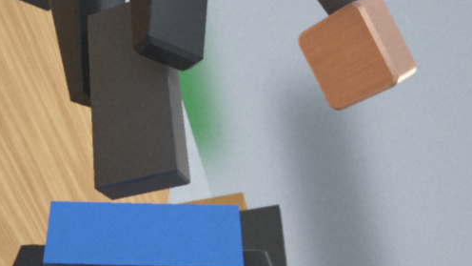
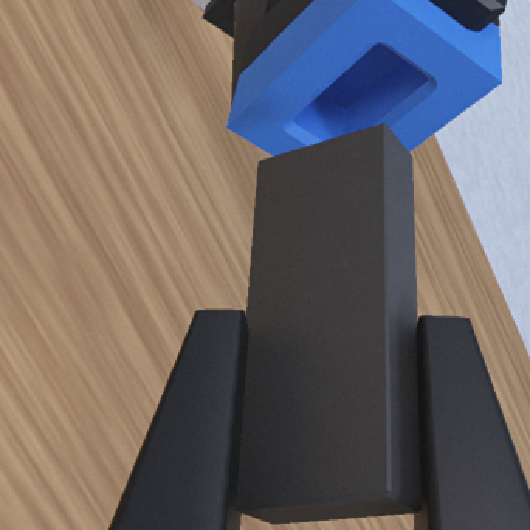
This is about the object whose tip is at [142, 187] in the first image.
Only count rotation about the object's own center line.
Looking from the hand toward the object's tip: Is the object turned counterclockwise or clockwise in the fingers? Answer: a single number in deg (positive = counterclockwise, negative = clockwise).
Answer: +29
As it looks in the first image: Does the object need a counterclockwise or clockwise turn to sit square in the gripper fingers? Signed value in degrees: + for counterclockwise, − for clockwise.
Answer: +29
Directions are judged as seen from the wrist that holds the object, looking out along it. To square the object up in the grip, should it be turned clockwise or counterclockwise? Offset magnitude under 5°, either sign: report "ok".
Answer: Clockwise
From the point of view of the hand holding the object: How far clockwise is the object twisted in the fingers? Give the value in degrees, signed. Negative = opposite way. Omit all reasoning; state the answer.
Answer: -29
